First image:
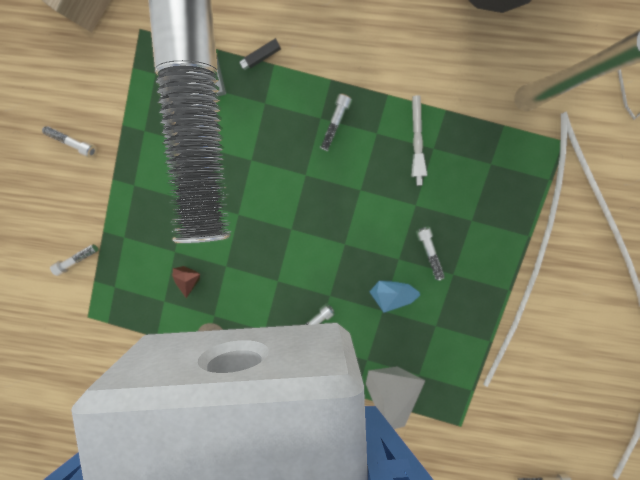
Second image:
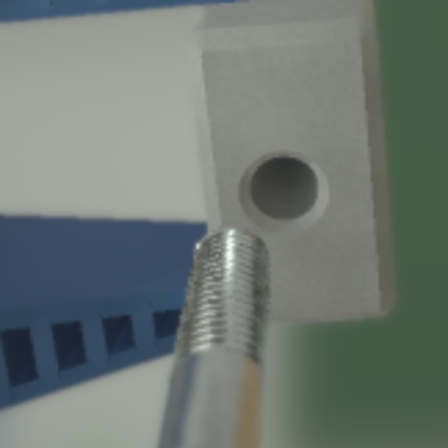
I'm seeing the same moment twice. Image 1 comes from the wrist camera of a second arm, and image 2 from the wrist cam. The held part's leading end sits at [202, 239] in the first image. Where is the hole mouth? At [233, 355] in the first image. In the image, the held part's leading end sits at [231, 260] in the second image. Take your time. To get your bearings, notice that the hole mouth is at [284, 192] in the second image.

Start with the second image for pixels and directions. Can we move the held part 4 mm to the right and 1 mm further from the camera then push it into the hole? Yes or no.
No. Tilt the held part's rear end 2.5 degrees to the left, pivoting on its tip. Then make that move, and guide it straight in.
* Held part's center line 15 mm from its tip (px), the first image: [192, 126]
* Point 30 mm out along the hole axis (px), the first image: [214, 158]
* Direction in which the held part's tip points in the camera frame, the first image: [0.06, 0.99, 0.11]
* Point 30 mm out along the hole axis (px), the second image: [266, 331]
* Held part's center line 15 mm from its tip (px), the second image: [222, 342]
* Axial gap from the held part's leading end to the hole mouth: 19 mm
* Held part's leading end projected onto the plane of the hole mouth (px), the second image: [248, 182]
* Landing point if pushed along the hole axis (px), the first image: [216, 369]
